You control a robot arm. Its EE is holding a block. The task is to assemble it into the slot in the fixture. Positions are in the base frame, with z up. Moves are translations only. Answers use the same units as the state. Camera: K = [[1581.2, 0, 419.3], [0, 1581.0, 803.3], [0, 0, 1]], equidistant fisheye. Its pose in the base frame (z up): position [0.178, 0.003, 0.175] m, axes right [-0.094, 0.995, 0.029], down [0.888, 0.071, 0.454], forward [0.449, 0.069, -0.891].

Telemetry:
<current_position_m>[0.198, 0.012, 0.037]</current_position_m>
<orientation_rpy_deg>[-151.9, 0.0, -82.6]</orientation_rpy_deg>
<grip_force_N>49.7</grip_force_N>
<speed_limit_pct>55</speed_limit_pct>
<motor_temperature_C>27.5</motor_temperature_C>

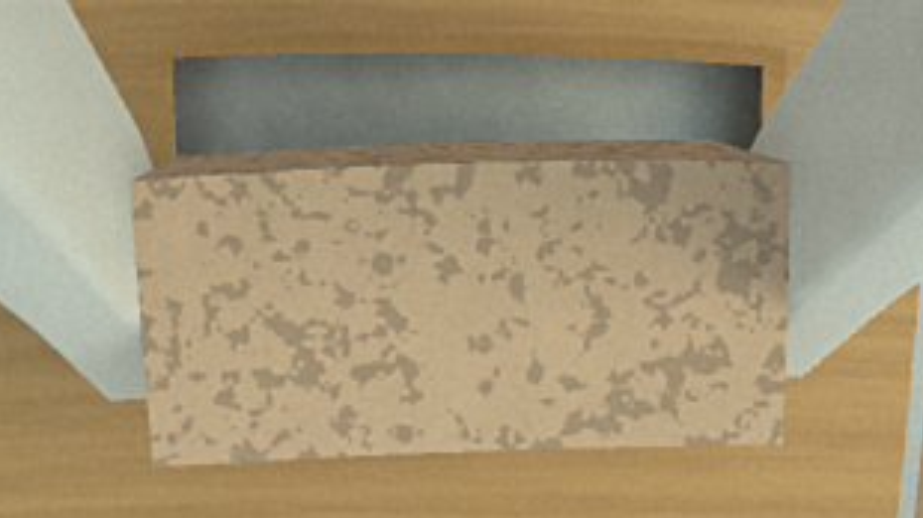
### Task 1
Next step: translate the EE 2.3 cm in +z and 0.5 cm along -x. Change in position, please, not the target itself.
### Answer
[-0.005, 0.000, 0.023]
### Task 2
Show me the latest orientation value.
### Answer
[-151.9, 0.0, -82.6]
